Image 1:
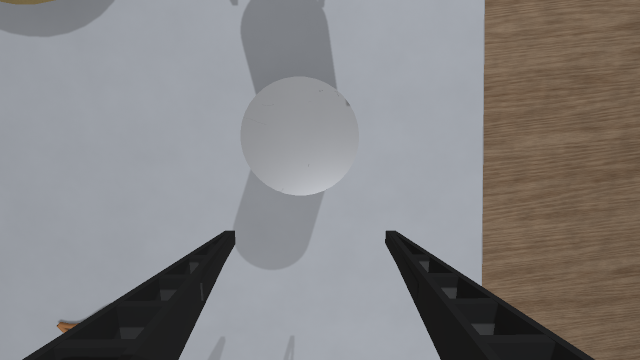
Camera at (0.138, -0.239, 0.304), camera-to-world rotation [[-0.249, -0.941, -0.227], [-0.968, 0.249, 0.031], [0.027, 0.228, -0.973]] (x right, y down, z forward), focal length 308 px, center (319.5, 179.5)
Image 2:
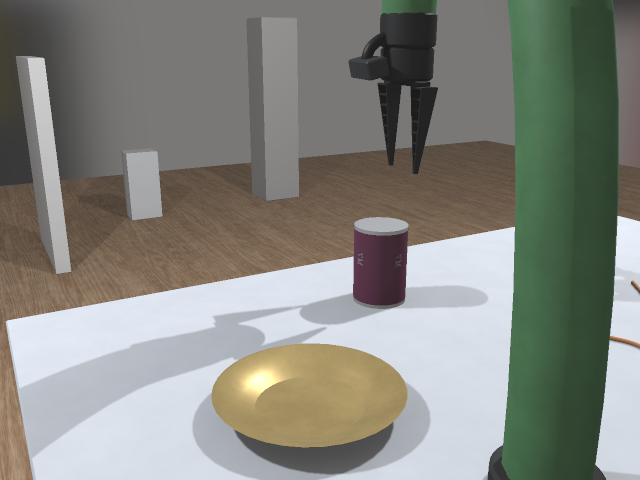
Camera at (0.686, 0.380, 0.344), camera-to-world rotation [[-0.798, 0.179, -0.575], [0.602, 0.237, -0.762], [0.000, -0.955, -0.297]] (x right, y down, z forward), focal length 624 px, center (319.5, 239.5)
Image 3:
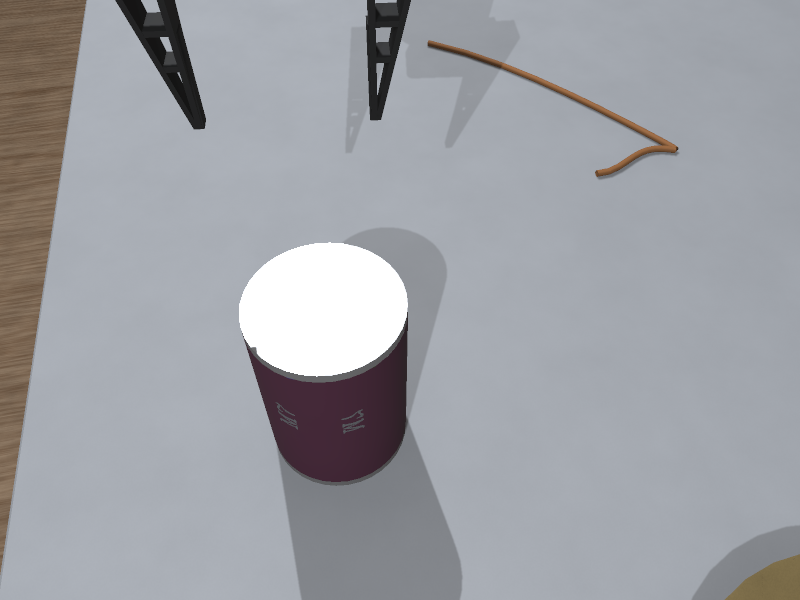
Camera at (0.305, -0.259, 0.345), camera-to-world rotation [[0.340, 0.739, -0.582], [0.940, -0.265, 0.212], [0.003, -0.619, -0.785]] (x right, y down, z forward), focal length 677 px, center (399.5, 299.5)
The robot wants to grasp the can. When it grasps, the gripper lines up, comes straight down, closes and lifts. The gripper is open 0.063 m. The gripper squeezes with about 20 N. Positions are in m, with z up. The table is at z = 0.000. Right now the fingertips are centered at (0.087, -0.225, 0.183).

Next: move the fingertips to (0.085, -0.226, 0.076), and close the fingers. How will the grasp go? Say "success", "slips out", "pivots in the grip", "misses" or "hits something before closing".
slips out

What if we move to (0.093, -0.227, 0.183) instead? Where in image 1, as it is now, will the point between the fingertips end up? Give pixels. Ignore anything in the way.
(311, 222)

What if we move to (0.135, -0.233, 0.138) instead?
(301, 116)
